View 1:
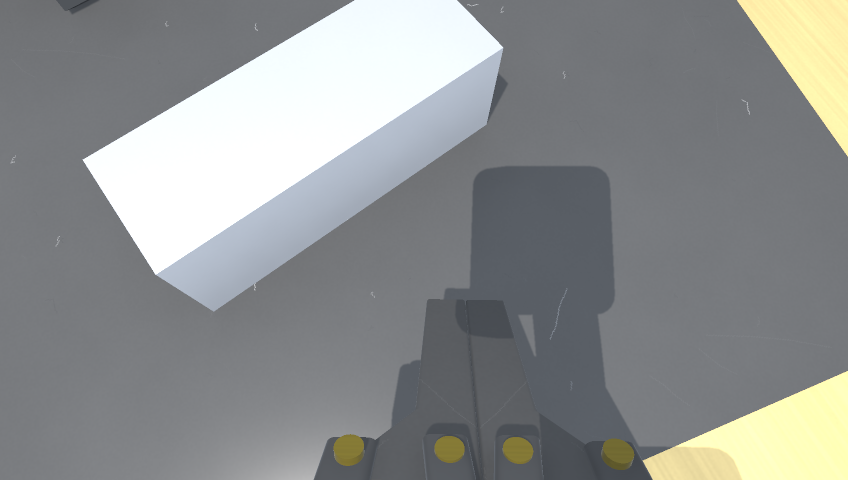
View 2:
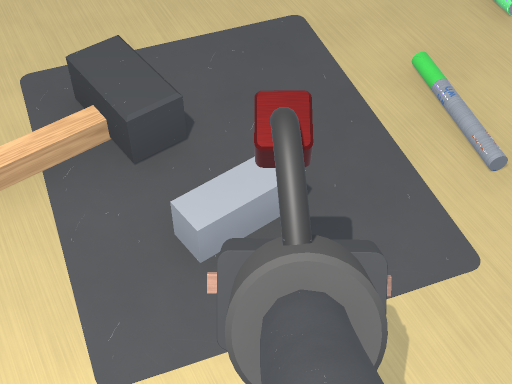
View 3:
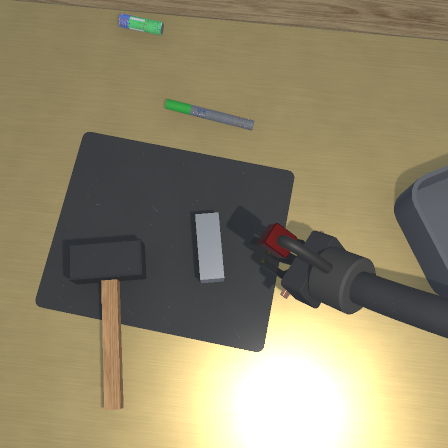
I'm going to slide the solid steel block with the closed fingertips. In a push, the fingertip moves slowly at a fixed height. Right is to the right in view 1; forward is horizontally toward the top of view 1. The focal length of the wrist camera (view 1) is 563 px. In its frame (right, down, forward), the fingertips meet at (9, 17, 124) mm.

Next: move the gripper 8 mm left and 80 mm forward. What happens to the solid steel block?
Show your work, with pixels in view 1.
The push goes from (464, 318) to (427, 23).
In view 1, it goes mostly up.
The center of mass is at (315, 139). Projected to the push's height, it's at (309, 123).
The push's line passes right of the center of mass.
Pushing up, right of the center of mass, turns it counterclockwise.
Answer: It slides, and turns counterclockwise by about 30° (seen from above).

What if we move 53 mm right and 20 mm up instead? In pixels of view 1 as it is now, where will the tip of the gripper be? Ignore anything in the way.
(753, 297)

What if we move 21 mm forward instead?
(462, 228)
